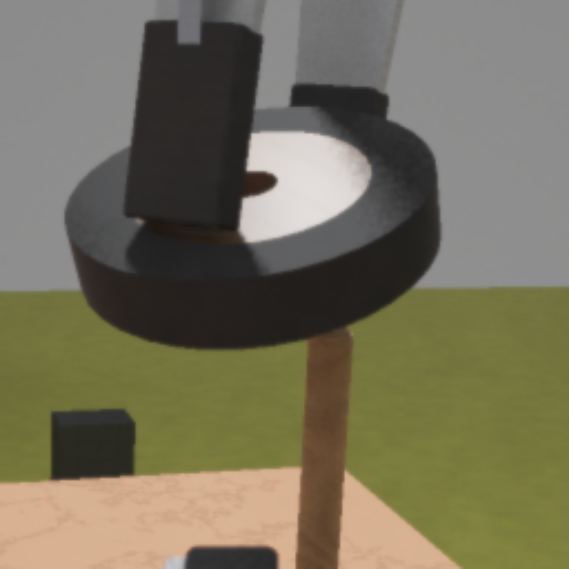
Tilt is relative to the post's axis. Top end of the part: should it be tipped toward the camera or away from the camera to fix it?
away
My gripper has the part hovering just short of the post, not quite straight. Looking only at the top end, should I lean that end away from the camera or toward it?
Away from the camera.
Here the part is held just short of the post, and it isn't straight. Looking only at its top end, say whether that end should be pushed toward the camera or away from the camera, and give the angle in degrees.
Away from the camera, 20.8°
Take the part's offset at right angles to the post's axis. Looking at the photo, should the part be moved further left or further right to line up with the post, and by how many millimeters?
Further right, 11.3 mm
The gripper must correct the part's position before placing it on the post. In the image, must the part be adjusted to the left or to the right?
To the right
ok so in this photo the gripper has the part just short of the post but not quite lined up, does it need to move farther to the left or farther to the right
farther to the right
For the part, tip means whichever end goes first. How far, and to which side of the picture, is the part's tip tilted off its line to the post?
9.8° to the right
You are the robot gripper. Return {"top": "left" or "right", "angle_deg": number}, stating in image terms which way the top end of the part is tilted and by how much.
{"top": "left", "angle_deg": 9.8}
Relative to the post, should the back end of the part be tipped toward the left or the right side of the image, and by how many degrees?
Toward the right side, 9.8 degrees
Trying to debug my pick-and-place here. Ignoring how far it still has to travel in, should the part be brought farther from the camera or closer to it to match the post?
Farther
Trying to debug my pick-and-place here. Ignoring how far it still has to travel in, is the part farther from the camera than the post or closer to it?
Closer
